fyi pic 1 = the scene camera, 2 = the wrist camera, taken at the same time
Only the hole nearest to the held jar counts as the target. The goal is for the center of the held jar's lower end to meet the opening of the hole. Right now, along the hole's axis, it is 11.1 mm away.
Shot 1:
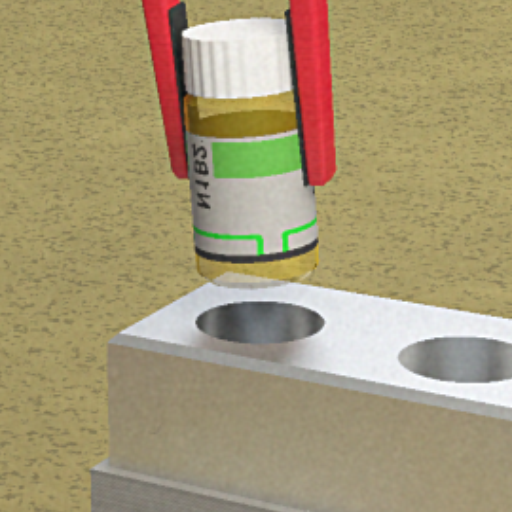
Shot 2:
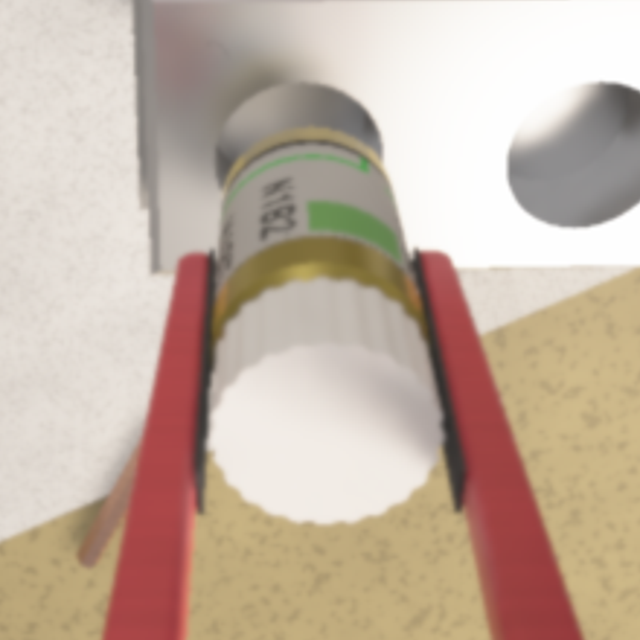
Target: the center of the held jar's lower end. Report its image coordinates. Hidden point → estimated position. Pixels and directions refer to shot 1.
(258, 273)

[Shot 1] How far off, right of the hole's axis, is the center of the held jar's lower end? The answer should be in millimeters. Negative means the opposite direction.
0

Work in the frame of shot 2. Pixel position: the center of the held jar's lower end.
(307, 199)

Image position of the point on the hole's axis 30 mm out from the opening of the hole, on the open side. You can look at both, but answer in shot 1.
(259, 187)

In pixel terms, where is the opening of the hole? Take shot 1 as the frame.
(260, 321)

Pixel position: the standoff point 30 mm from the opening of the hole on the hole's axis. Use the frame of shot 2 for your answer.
(322, 259)

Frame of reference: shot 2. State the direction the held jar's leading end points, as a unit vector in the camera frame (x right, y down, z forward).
[0.03, -0.43, 0.90]

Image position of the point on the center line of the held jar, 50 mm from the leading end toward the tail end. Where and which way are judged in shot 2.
(324, 418)

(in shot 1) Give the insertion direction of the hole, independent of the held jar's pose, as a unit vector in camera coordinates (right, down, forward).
[0.03, 0.96, 0.27]

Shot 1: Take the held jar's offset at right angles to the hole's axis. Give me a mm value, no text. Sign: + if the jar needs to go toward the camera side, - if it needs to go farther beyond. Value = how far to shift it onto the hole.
-1

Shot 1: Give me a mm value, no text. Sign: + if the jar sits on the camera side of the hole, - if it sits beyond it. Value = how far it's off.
1

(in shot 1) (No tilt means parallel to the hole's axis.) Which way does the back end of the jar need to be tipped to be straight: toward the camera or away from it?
The back end needs to be tipped toward the camera.

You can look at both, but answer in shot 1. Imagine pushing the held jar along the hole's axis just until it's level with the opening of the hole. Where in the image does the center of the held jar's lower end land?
(258, 323)

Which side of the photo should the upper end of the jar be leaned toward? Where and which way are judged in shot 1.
The right.

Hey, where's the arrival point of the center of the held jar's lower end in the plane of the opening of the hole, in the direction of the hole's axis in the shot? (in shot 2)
(300, 166)

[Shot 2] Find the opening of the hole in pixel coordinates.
(299, 161)

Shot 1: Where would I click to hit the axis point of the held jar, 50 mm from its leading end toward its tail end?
(242, 44)

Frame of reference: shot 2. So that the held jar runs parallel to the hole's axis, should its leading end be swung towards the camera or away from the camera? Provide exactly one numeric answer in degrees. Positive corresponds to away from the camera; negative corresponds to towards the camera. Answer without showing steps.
-1.1
